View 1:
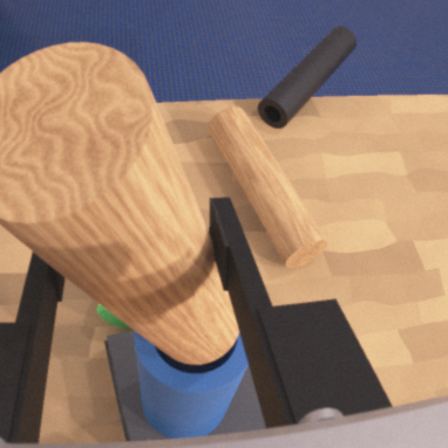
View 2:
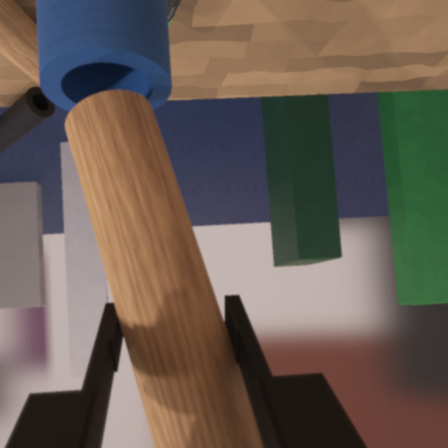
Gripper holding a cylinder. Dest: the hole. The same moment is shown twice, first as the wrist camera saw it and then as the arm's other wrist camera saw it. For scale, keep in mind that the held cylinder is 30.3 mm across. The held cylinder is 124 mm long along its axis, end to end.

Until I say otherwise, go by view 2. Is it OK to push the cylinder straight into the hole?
Not yet. Tilt the cylinder's tail end 12.5° to the left and 10.6° away from the viewer, pivoting on its tip. Then guide it straight in.
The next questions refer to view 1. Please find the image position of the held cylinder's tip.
(196,321)
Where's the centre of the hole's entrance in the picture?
(195,333)
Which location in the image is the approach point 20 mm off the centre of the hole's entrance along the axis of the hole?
(198,311)
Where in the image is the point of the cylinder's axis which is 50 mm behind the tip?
(164,279)
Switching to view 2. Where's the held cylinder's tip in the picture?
(110,121)
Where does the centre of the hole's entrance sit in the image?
(107,89)
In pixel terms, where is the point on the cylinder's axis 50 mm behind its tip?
(151,256)
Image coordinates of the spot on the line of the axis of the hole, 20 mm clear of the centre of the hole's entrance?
(110,146)
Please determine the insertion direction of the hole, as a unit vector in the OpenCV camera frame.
[-0.06, -1.00, 0.06]
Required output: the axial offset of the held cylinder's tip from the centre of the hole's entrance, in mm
11 mm
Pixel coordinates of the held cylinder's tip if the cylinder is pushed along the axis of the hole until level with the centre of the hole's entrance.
(108,89)
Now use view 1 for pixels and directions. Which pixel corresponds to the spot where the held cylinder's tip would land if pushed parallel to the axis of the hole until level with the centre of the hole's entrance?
(194,333)
